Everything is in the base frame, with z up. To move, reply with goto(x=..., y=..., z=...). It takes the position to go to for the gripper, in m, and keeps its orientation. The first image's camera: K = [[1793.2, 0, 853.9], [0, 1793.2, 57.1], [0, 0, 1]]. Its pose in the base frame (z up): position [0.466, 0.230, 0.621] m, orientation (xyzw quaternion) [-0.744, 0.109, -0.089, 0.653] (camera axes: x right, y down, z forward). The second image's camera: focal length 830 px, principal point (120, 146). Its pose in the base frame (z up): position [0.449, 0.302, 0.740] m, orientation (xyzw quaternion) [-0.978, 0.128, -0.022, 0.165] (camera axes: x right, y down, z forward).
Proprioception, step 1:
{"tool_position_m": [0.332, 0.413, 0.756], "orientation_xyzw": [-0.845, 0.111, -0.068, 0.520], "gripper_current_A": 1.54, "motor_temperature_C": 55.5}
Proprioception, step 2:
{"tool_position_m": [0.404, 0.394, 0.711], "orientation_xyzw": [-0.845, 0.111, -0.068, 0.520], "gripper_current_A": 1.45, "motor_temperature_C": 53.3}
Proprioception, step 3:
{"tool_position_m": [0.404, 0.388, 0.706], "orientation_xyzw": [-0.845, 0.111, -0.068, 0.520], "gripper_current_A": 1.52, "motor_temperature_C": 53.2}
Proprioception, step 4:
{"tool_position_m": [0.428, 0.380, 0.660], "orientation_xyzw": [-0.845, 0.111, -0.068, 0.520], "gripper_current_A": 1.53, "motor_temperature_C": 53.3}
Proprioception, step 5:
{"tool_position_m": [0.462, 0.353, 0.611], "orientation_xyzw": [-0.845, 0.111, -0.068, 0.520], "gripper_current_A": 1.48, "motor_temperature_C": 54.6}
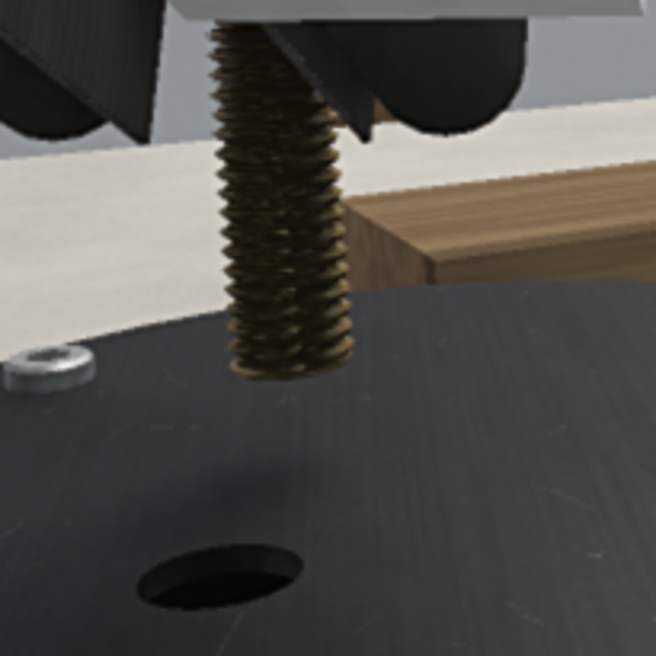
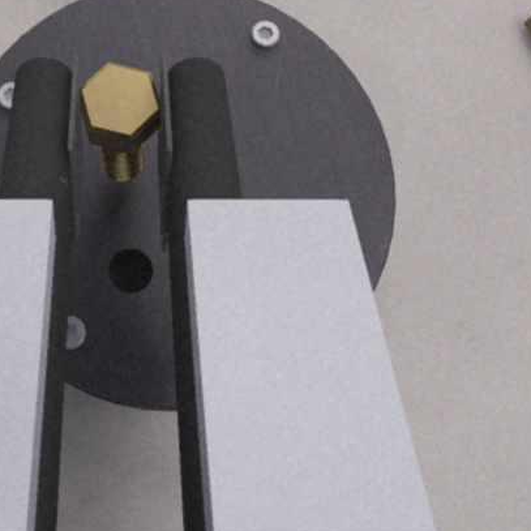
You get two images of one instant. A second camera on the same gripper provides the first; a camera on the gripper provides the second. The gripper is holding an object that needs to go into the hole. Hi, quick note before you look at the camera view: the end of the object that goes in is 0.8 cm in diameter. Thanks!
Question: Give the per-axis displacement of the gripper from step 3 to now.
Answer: [0.058, -0.035, -0.095]
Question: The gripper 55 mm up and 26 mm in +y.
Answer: goto(x=0.462, y=0.379, z=0.666)
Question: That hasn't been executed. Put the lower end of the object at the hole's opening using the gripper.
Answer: goto(x=0.458, y=0.333, z=0.605)
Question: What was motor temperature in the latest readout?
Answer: 54.6 C
